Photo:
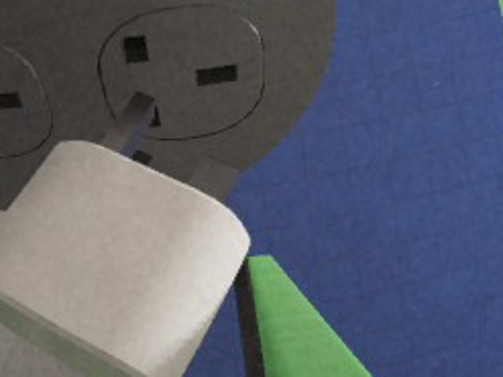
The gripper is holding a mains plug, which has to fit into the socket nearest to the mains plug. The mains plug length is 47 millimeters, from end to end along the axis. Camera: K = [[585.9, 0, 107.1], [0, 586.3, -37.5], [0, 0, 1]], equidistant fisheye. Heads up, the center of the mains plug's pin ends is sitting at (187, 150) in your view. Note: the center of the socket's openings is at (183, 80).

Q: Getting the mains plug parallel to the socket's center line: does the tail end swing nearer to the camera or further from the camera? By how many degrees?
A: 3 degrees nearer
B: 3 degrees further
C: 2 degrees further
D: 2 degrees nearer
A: A

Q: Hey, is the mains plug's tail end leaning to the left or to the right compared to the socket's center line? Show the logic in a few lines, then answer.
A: Tip at (187, 150)
30 mm back along its center line: (112, 273)
If it were straight, that would be at (202, 283)
The difference has a component of 89.6 px to the left
At about 5.72 px/mm, that's 89.6 / 5.72 = 15.7 mm
Its tail end leans asin(15.7 / 30) = 32° that way, so its tip points to the right
Final answer: left

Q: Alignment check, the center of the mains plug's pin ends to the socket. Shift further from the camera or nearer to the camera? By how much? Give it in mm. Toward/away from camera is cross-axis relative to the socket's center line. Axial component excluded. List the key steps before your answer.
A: Tip at (187, 150), socket at (183, 80)
Gap along the axis ≈ 18.7 mm
Pushed straight in, it lands at (179, 86)
Its miss has a component of 5.6 px further from the camera
Scale that way ≈ 3.1 px/mm
Offset = 5.6 / 3.1 = 1.8 mm
Final answer: 1.8 mm nearer

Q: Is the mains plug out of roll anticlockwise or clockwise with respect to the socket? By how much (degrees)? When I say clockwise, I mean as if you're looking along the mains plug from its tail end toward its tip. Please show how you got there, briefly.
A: Across its tip, its midline runs from (137, 128) to (238, 172)
Matched to the socket, that would run from (138, 134) to (239, 167)
So it's rolled about 10° clockwise
Final answer: 10 degrees clockwise
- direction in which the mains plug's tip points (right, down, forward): [0.51, -0.58, 0.63]
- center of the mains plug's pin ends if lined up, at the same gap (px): (192, 144)
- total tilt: 32 degrees
